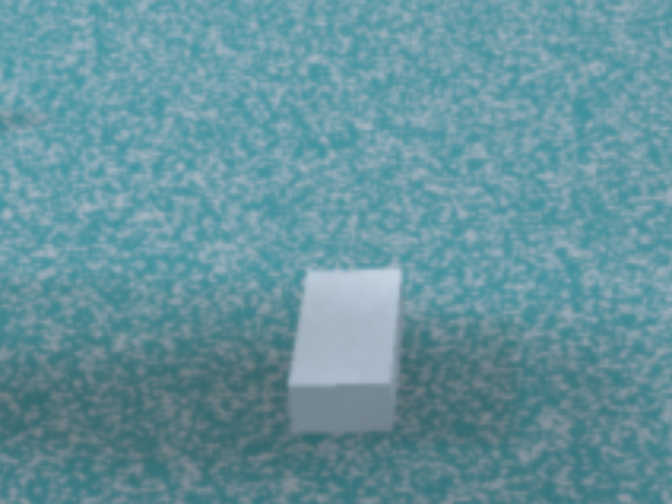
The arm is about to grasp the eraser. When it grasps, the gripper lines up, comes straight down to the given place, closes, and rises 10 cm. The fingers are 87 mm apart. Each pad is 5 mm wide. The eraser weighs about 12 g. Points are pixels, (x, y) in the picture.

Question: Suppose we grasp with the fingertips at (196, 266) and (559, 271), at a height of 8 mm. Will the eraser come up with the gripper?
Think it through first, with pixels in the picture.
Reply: Way in: clear.
Between the pads: nothing. They close 6 mm to the side of it.
Answer: No
